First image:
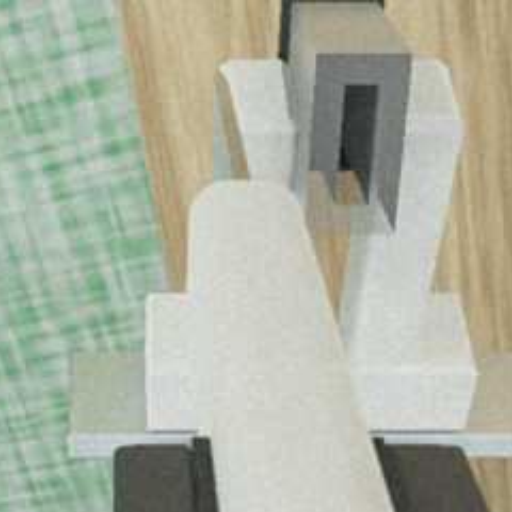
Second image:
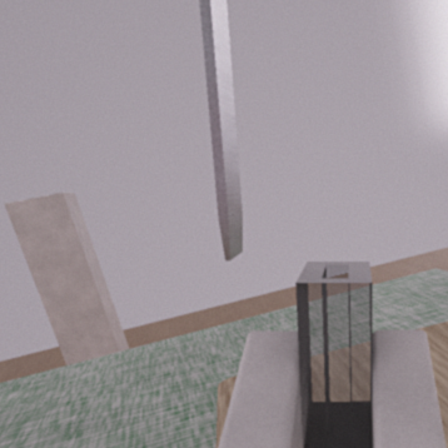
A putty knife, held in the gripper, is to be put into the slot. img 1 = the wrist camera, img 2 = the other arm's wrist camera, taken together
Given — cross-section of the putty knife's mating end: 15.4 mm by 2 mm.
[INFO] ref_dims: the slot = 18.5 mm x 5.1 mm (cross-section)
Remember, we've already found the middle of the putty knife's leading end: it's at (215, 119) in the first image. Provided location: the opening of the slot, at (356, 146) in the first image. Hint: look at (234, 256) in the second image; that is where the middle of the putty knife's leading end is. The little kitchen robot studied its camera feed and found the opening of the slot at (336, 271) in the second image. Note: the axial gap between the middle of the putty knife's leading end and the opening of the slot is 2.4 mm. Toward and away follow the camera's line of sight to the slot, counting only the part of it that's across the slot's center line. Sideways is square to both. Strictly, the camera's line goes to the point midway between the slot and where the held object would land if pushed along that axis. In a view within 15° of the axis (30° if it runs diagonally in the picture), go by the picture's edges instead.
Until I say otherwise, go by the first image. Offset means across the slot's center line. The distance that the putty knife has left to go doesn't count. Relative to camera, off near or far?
Near
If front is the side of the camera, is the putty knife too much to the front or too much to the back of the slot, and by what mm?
Too much to the front, 12.5 mm.
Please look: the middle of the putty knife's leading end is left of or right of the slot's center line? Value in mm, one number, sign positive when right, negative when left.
-18.0
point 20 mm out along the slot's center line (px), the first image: (377, 190)
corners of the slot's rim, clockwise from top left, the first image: (344, 84), (379, 84), (368, 206), (335, 206)
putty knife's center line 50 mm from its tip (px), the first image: (239, 240)
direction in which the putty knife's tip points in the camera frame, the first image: [0.01, -0.51, 0.86]
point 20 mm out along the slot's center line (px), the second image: (333, 168)
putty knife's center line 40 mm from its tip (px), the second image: (217, 42)
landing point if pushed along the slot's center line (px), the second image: (235, 267)
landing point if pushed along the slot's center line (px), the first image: (214, 114)
